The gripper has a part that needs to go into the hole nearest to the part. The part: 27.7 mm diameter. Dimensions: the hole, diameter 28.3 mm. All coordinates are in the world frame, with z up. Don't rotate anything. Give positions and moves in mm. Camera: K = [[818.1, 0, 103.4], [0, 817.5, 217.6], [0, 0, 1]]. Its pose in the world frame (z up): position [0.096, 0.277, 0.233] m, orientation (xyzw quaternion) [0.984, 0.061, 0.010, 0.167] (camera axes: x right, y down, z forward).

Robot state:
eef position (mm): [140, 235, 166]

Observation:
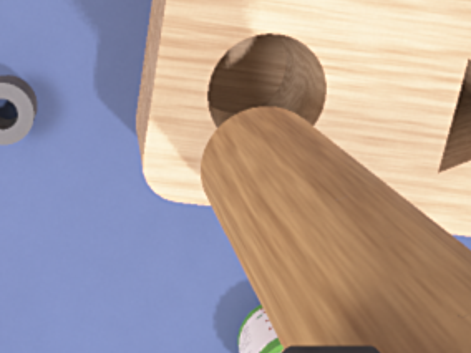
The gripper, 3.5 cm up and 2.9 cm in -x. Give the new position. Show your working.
Now at [140, 235, 166]
Move by [-29, 0, 35]
x: 140 - 29 = 111
y: 235 + 0 = 235
z: 166 + 35 = 201
Answer: [111, 235, 201]
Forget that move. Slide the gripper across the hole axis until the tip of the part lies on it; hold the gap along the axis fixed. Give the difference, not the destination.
[2, 14, 0]
